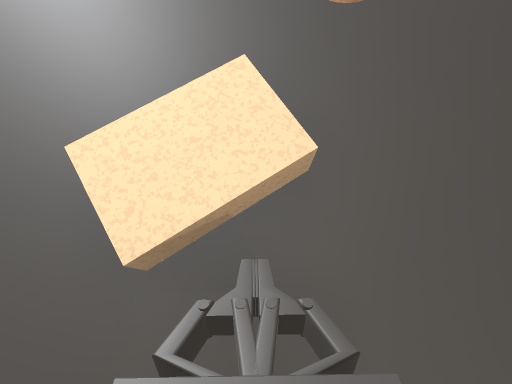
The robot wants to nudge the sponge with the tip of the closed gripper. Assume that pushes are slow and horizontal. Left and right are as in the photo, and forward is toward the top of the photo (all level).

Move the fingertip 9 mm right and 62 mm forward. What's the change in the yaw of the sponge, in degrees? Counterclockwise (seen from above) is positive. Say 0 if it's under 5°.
19
